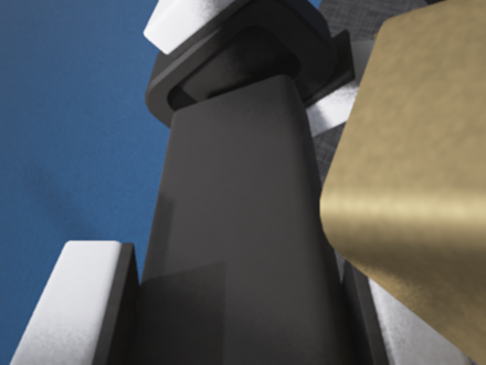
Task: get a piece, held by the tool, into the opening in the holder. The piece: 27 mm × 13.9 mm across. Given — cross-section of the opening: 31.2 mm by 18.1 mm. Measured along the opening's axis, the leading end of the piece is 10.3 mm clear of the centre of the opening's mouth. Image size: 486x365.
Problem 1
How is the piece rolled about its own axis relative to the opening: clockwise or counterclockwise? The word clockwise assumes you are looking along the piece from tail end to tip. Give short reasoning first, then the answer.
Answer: Across its tip, its midline runs from [187, 133] to [296, 96]
Matched to the opening, that would run from [199, 147] to [284, 80]
So it's rolled about 21° clockwise
So: Clockwise
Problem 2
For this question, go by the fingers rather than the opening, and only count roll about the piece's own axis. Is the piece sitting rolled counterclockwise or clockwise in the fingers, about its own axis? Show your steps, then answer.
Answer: Across its tip, its midline runs from [187, 133] to [296, 96]
Square in the fingers, that would run from [181, 115] to [299, 115]
So it's rolled about 22° counterclockwise
So: Counterclockwise
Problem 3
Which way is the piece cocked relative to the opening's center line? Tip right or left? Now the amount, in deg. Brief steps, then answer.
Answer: Tip at [240, 115]
30 mm back along its center line: [240, 229]
If it were straight, that would be at [237, 231]
The difference has a component of 2.8 px right
At about 6.22 px/mm, that's 2.8 / 6.22 = 0.5 mm
Its tail end leans asin(0.5 / 30) = 1° that way, so its tip points left
So: Left, 1°
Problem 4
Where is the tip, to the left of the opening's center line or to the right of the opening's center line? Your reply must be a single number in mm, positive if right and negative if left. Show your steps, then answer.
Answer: Tip at [240, 115], opening at [232, 84]
Gap along the axis ≈ 10.3 mm
Pushed straight in, it lands at [241, 87]
Its miss has a component of 8.3 px right
Scale that way ≈ 4.31 px/mm
Offset = 8.3 / 4.31 = 1.9 mm
So: 1.9
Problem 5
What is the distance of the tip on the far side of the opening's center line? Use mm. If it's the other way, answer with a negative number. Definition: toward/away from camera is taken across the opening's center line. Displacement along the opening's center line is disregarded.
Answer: 0.8
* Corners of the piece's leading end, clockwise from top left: [174, 112], [286, 74], [305, 118], [198, 153]
